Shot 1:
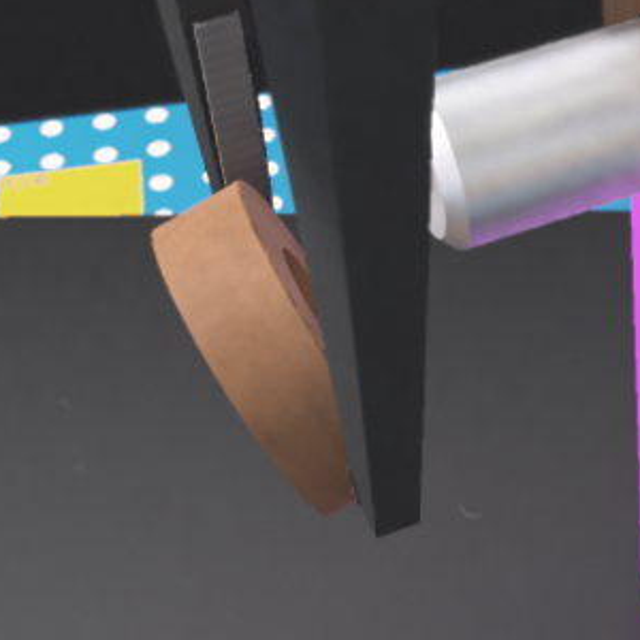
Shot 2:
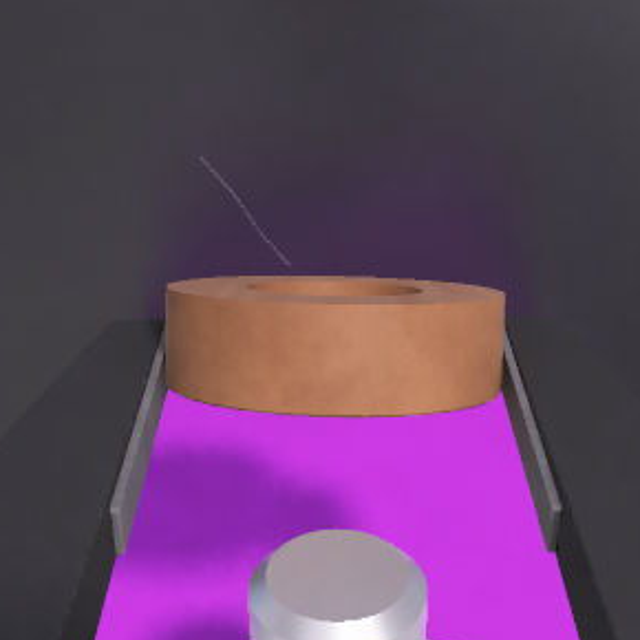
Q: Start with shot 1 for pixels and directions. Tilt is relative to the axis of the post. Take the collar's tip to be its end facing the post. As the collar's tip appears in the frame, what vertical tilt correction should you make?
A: Tip tilted down

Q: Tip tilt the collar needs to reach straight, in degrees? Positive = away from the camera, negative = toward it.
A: +15.3°

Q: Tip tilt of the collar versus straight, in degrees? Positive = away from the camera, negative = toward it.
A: -15.3°

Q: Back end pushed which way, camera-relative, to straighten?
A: Toward the camera.

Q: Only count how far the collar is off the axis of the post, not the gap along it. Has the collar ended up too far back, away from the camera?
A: Yes

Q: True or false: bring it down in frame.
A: False

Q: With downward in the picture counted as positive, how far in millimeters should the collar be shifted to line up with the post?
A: -13.1 mm
